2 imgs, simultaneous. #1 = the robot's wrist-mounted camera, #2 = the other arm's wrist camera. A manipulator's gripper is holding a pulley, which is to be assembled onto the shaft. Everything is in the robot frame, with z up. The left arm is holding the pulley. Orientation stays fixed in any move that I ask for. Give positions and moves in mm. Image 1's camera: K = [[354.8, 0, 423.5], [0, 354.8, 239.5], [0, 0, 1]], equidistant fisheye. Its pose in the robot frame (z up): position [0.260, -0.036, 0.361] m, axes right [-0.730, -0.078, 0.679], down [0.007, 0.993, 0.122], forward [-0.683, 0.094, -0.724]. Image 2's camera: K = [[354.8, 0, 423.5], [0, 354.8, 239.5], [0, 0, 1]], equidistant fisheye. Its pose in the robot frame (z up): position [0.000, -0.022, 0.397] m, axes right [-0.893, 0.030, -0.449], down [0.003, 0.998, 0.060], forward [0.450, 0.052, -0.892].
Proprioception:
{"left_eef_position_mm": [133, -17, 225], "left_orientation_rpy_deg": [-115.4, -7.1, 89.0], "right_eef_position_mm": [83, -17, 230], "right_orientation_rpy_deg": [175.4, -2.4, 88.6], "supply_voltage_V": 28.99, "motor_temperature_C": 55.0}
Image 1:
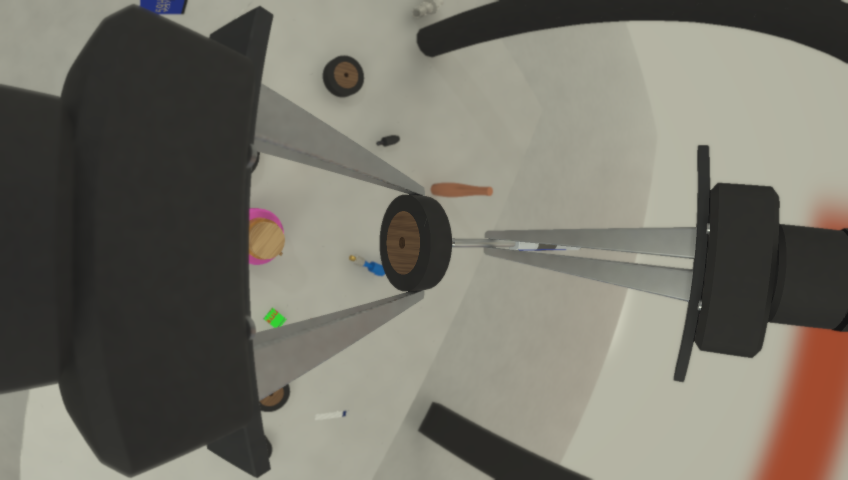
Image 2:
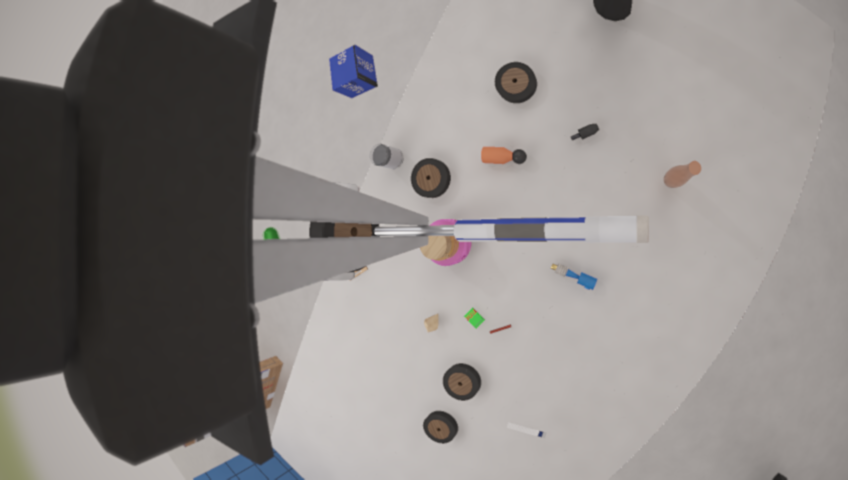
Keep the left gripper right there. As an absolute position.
[133, -17, 225]

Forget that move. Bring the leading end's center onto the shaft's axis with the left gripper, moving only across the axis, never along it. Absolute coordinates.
[133, -17, 225]
